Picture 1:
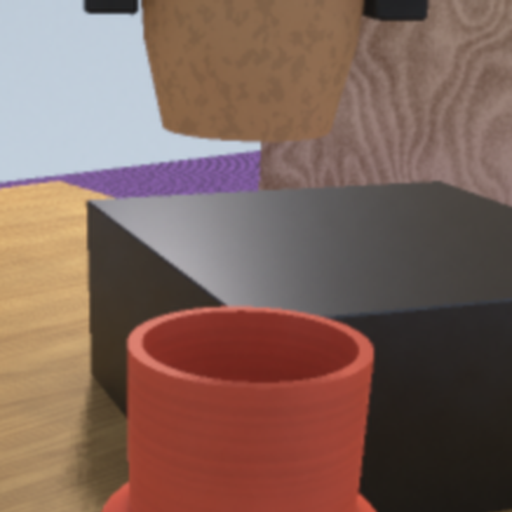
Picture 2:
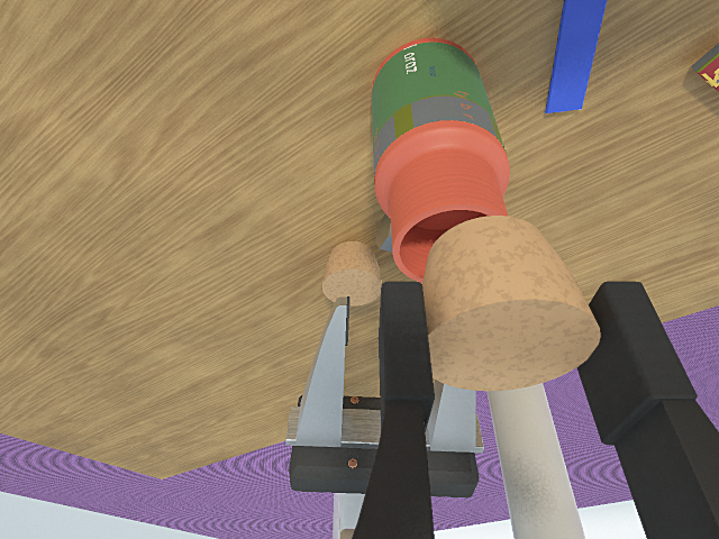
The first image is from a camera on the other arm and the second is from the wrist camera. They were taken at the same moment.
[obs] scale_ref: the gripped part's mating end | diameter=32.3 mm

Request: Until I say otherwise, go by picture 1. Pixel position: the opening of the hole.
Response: [250, 343]

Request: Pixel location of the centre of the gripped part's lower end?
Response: [246, 128]

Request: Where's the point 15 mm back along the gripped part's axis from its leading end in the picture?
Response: [250, 21]

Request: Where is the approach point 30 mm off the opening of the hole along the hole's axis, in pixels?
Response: [261, 128]

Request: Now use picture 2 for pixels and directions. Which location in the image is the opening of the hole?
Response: [452, 249]

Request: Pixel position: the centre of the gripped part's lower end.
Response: [485, 257]

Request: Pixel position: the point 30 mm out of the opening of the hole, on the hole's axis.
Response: [466, 332]

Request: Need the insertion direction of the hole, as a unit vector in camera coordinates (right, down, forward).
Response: [0.00, -0.76, 0.65]

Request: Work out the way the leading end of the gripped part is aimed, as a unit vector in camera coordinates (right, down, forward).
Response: [0.00, -0.76, 0.65]

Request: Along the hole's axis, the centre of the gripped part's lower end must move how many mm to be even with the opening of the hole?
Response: 26.4 mm

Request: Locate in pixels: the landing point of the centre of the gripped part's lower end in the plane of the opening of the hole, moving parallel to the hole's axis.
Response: [468, 183]

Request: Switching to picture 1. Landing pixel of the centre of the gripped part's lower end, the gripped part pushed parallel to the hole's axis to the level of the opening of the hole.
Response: [238, 293]

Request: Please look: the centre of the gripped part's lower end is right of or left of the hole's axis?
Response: left

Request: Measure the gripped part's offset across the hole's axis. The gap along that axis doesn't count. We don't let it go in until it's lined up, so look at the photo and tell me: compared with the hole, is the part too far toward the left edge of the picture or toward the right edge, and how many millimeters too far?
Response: Toward the left edge, 2.2 mm

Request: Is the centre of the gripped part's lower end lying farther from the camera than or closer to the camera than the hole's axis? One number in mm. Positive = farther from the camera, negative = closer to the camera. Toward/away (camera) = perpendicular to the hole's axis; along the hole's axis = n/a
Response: 25.5

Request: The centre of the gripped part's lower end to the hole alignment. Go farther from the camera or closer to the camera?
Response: closer
